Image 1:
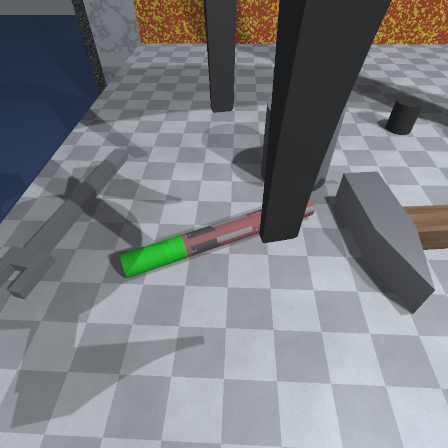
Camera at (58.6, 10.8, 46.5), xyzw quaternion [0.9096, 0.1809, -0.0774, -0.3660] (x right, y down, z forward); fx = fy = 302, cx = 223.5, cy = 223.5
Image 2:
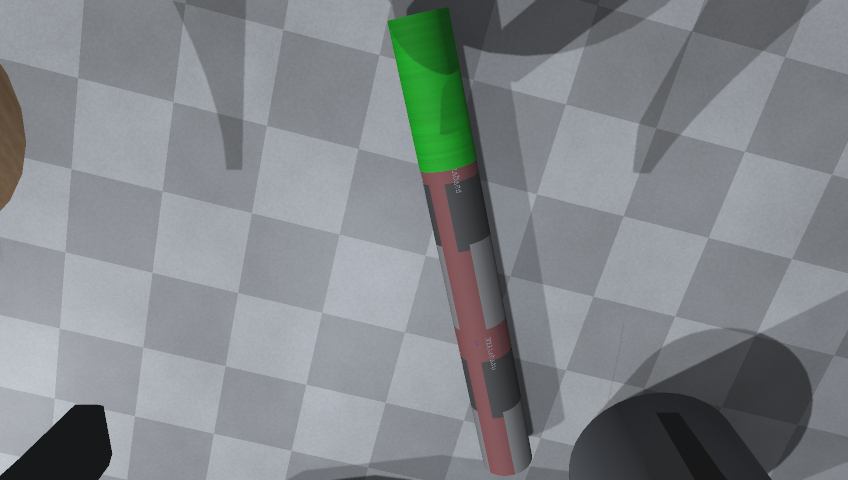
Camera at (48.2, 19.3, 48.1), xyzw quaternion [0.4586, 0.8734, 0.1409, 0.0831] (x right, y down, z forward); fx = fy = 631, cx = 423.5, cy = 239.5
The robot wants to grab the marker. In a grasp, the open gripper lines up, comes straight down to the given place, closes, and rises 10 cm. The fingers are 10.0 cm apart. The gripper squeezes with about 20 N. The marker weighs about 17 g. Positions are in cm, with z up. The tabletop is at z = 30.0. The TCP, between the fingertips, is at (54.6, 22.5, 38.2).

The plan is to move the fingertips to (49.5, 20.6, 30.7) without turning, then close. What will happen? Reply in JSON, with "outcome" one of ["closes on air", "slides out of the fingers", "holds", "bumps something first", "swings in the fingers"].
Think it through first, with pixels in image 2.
Open fingertips: (262, 95) and (631, 98)
Their height above the table: 0.7 cm
Way in: clear.
The fingers overlap it by 1.0 cm from their tips.
Width at the pads: 1.8 cm
Once gripped, the pads press on it head-on.
Weight: about 17 g
Center of mass: (467, 261), 4.8 cm horizontally from the middle of where it's gripped
The pads can hold that.
Answer: {"outcome": "holds"}

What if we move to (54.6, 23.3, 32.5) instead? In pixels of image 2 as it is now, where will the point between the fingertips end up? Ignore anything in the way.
(420, 320)

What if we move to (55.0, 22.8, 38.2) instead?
(377, 456)

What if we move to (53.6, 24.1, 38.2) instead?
(479, 435)
